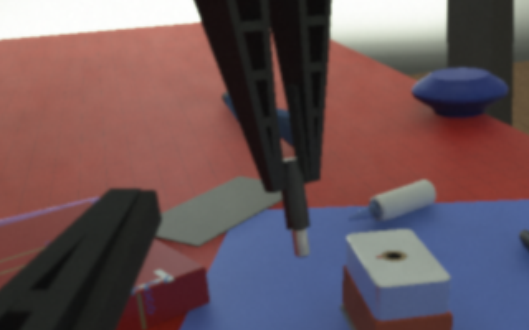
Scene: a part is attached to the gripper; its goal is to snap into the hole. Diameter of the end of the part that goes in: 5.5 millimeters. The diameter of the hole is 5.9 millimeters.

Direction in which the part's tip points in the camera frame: [0.12, 0.98, 0.18]
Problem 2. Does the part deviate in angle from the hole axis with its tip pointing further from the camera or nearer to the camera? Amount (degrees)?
Nearer, 8°
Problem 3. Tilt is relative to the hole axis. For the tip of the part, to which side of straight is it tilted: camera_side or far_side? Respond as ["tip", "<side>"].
["tip", "camera_side"]
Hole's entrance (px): (394, 255)
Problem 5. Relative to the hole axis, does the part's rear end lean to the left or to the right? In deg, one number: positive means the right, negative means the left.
-8
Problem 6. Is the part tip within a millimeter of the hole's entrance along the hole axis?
Yes
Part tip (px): (302, 256)
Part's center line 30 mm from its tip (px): (291, 175)
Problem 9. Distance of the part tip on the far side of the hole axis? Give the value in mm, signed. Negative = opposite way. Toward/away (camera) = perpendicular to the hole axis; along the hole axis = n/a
-2.3
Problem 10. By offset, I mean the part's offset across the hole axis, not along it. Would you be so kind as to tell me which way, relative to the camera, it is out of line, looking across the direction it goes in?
Toward the camera
